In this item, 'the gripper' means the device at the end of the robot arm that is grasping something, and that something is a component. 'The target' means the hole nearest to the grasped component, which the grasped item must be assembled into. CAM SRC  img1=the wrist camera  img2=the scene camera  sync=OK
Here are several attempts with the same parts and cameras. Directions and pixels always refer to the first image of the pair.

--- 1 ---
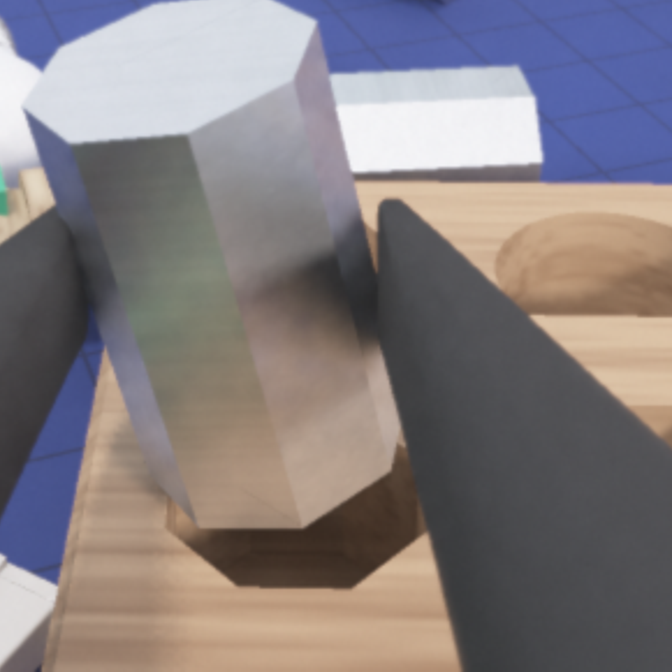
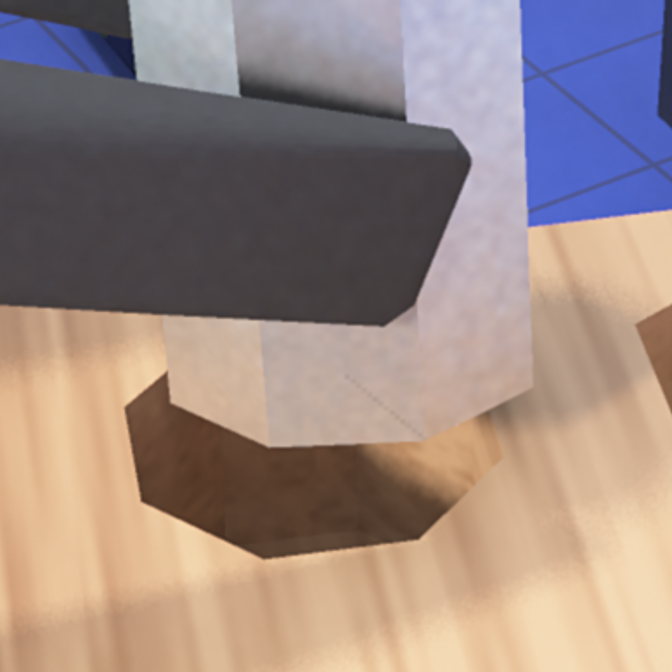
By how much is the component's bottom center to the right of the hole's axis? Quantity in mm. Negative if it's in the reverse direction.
-1.9
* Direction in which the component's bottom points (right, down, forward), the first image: [0.22, 0.86, 0.46]

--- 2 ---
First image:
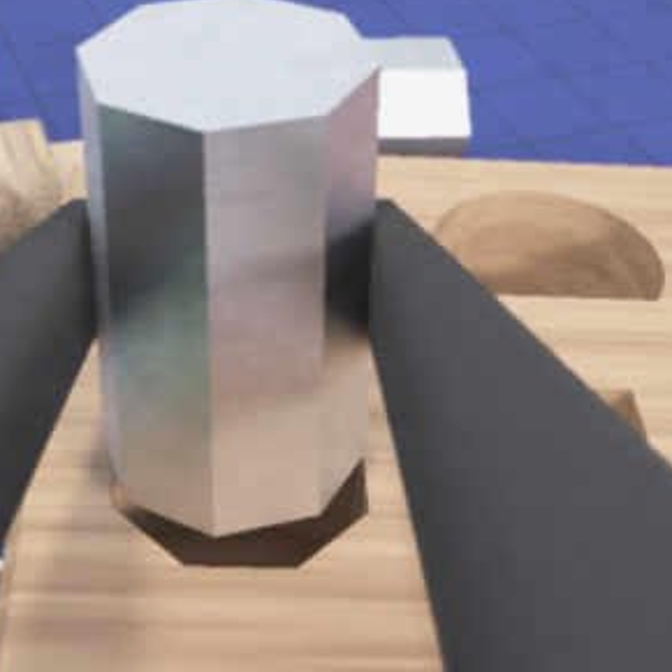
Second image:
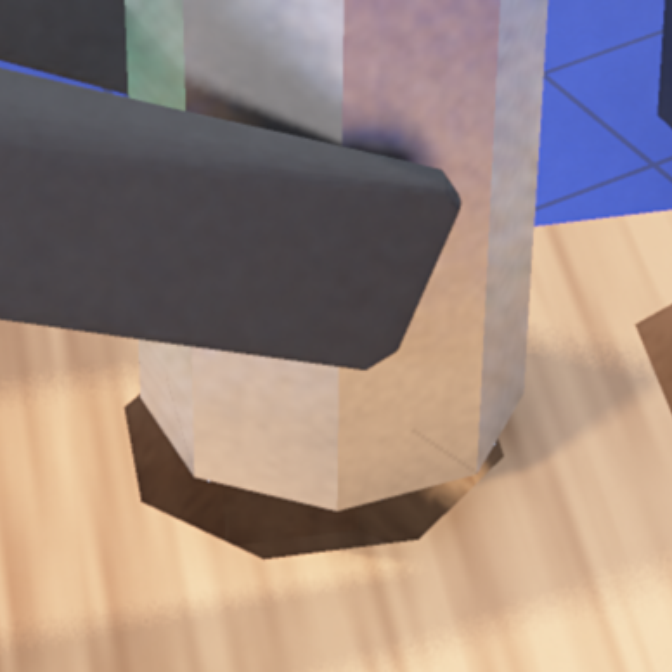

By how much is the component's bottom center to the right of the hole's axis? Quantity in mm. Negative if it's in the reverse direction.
-0.9
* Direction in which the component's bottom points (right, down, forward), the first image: [0.00, 0.88, 0.47]

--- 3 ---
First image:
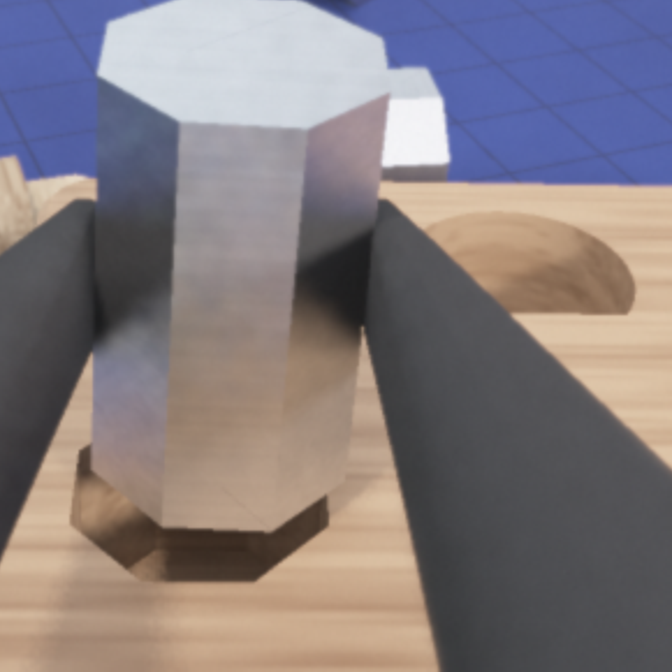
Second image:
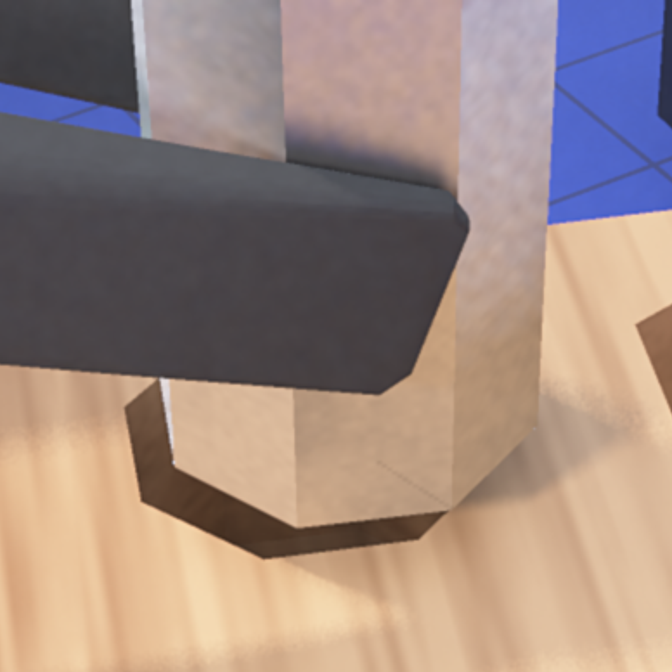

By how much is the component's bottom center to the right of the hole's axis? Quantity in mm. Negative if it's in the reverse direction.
1.9
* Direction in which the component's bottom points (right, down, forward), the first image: [-0.07, 0.88, 0.46]

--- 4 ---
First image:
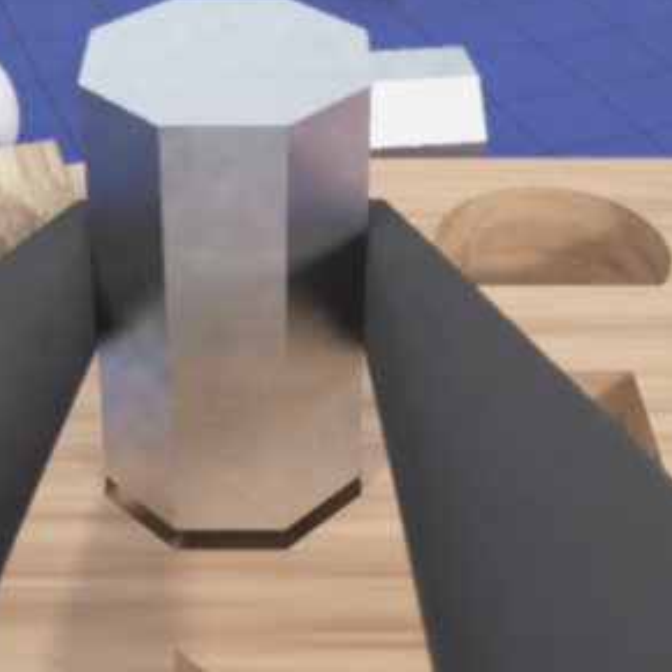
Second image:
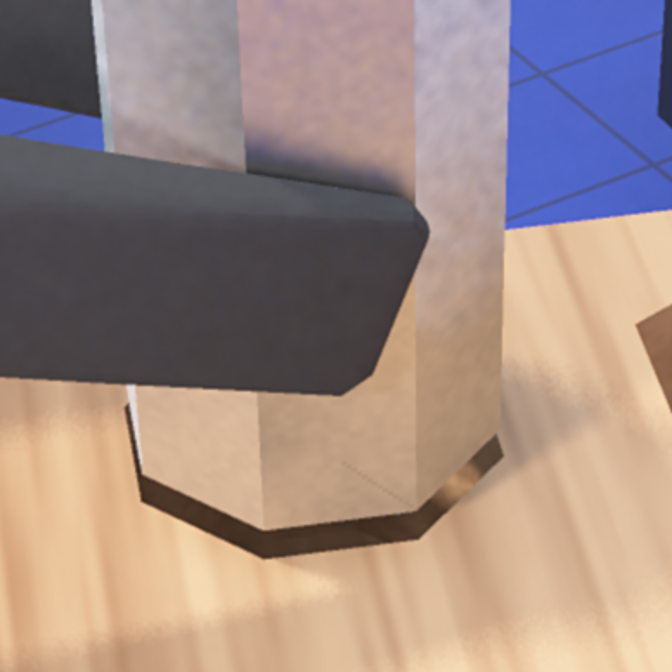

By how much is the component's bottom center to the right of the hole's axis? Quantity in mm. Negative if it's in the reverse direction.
0.0
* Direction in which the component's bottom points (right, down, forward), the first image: [0.00, 0.88, 0.47]
